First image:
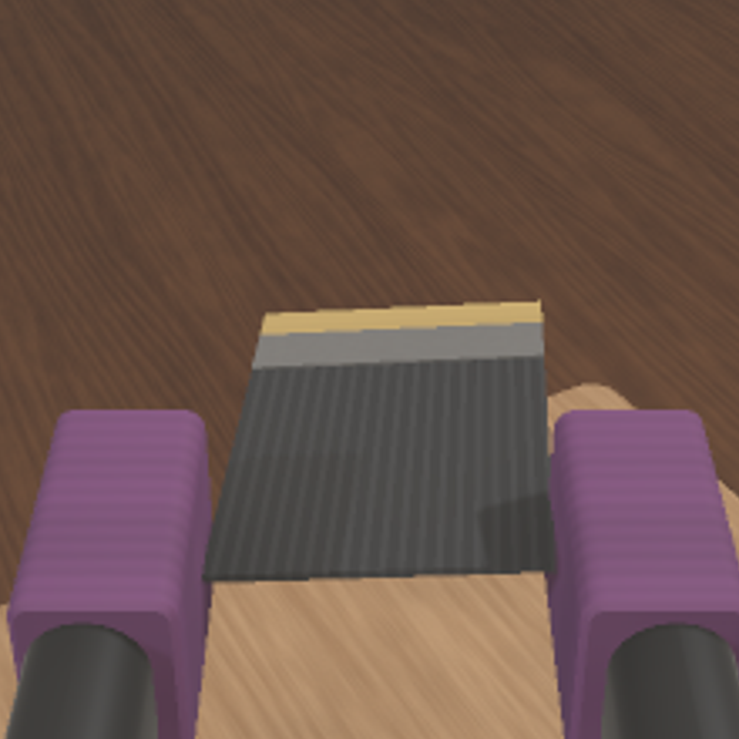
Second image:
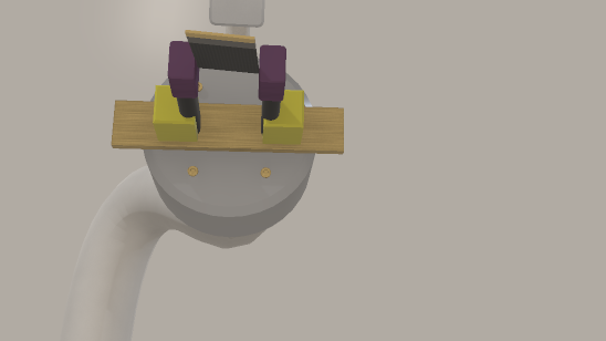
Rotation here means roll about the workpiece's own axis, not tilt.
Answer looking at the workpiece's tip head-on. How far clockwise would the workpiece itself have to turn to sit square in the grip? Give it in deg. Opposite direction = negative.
-4.5
